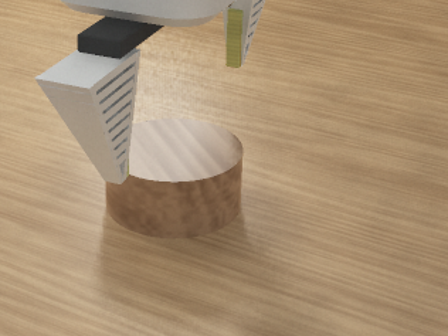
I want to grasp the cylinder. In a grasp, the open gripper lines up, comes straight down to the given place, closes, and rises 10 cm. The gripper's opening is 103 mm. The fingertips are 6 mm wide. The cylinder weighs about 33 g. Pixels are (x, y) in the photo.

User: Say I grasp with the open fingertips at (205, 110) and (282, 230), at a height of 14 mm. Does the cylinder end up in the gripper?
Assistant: No.
